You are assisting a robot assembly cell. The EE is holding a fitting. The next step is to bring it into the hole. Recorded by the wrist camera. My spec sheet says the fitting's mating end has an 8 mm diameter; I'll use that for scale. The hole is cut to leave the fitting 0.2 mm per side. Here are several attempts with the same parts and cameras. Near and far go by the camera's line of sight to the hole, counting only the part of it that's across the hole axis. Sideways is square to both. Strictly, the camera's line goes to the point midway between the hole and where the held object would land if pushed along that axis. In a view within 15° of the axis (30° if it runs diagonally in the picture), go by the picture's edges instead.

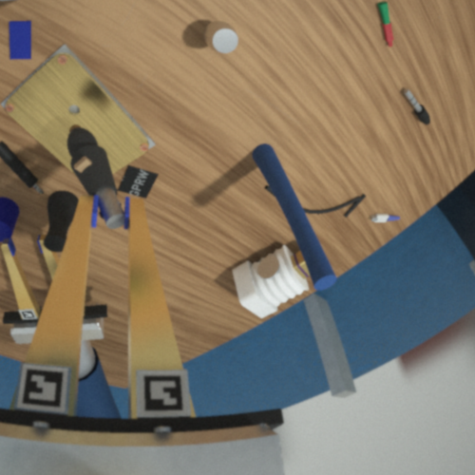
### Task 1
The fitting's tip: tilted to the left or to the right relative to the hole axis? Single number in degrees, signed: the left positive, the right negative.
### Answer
21

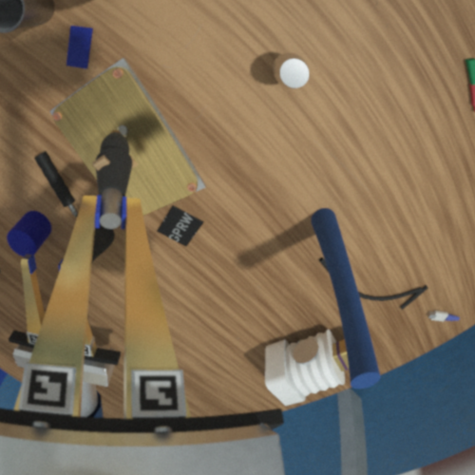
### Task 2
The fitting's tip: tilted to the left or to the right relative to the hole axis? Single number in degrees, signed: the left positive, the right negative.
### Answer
16

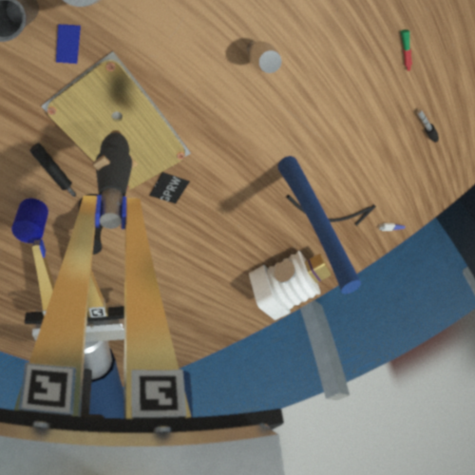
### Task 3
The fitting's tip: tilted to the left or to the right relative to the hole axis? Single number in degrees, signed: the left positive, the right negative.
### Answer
0

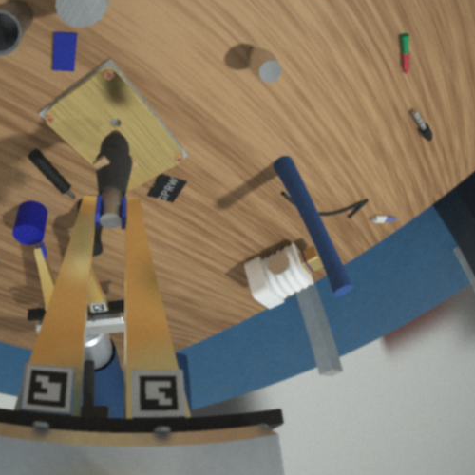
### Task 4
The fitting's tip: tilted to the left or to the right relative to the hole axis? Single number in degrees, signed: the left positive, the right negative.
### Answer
-2

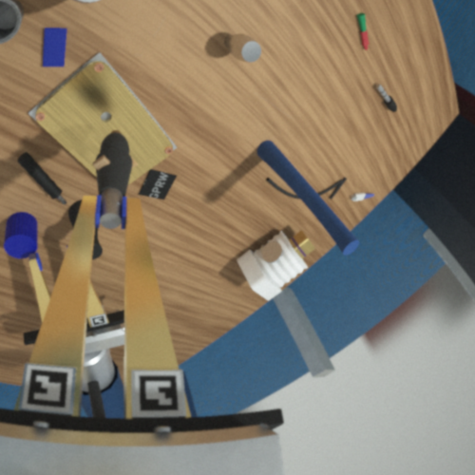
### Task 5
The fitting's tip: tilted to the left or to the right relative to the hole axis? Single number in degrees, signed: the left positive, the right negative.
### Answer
-11

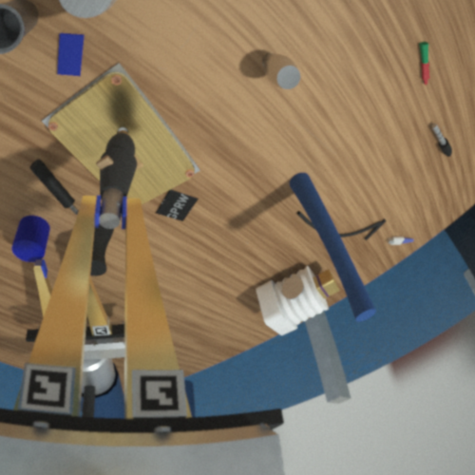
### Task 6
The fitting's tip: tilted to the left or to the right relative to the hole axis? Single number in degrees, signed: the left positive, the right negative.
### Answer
-4
